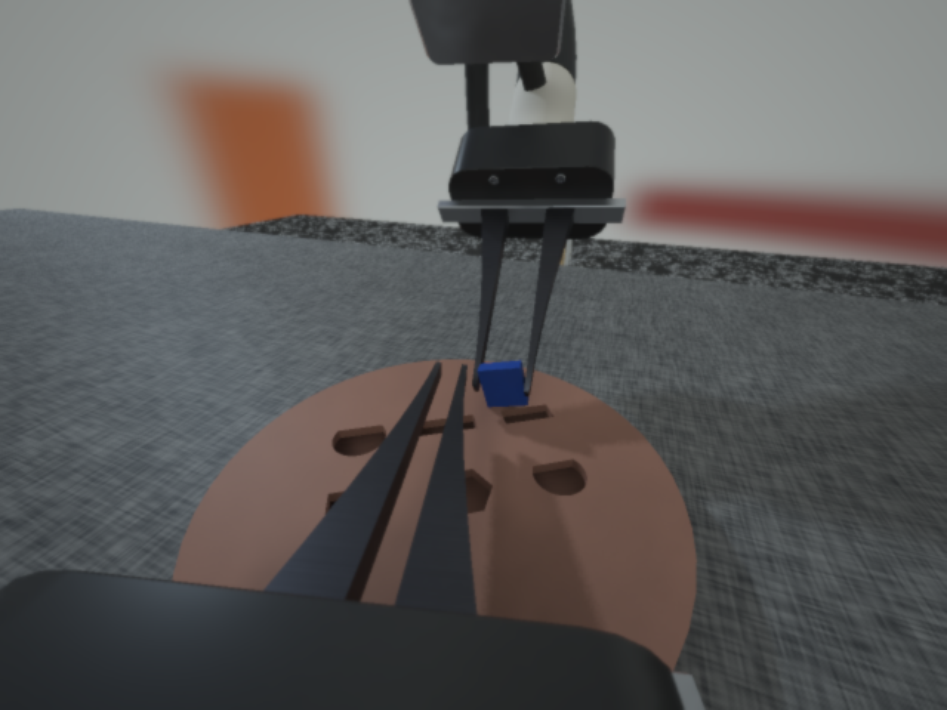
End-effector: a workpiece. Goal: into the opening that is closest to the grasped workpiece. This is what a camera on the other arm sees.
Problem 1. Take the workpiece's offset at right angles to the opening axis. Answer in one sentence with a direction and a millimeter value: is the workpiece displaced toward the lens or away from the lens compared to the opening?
It is displaced 4.0 mm away from the lens.
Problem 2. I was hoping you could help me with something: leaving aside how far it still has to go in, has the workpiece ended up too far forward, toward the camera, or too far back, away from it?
back
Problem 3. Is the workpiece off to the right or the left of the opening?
It's off to the left.
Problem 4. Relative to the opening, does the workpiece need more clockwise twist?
No.
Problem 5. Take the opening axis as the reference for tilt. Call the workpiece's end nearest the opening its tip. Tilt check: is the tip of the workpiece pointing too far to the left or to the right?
right
